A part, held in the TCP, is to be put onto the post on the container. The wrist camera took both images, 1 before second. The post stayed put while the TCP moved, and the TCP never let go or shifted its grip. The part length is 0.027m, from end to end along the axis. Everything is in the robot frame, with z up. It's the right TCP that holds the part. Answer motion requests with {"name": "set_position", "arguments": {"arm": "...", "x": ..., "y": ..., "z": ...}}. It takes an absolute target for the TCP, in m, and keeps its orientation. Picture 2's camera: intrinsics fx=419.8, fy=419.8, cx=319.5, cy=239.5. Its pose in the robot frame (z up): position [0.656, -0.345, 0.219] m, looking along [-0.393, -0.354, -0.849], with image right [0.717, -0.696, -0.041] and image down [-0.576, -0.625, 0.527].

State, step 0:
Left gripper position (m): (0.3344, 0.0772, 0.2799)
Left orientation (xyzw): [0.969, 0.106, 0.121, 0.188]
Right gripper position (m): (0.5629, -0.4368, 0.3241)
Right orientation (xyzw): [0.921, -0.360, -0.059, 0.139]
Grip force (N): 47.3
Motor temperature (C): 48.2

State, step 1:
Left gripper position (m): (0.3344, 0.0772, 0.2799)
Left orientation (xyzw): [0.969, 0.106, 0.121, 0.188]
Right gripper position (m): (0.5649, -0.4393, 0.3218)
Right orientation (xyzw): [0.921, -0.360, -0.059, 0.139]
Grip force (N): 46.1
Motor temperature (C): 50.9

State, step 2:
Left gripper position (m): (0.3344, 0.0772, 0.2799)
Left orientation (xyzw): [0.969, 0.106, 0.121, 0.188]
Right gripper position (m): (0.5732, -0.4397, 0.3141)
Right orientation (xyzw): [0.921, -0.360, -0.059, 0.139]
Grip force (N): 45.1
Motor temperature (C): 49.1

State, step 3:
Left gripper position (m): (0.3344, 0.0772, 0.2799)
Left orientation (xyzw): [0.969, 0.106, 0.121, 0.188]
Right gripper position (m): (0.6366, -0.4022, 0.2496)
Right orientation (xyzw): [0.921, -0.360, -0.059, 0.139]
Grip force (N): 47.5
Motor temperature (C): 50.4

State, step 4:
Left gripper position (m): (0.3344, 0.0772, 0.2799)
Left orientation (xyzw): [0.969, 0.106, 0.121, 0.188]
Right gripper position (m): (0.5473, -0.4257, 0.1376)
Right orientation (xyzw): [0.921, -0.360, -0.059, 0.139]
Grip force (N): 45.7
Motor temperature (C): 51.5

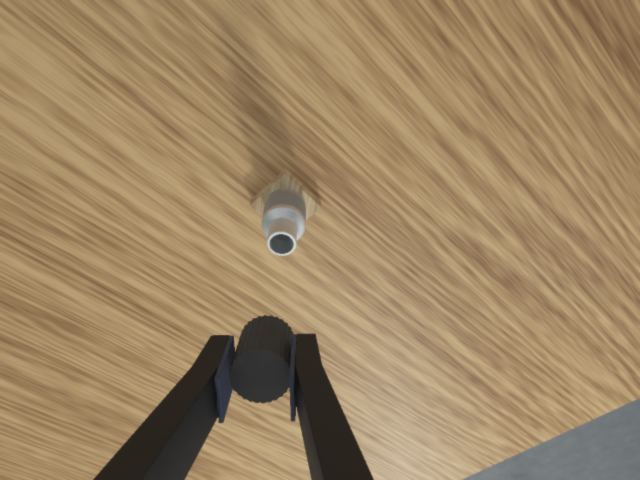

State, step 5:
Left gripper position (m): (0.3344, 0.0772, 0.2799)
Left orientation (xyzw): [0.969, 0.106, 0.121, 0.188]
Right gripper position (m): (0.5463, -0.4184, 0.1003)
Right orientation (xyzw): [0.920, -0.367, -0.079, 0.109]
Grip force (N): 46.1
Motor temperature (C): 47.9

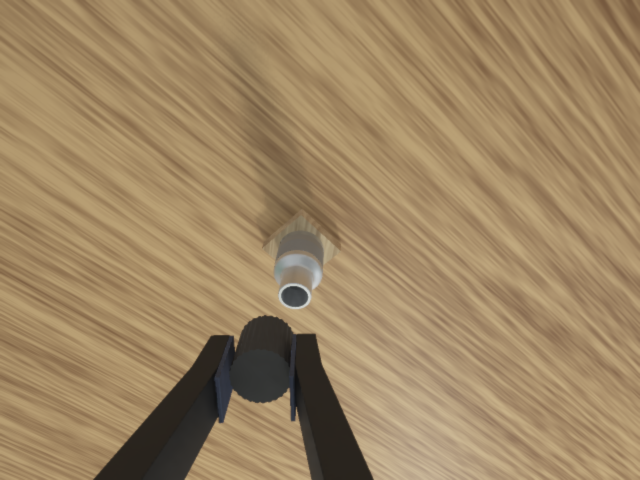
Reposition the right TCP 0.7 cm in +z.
{"name": "set_position", "arguments": {"arm": "right", "x": 0.5463, "y": -0.4184, "z": 0.1073}}
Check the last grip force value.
46.1 N
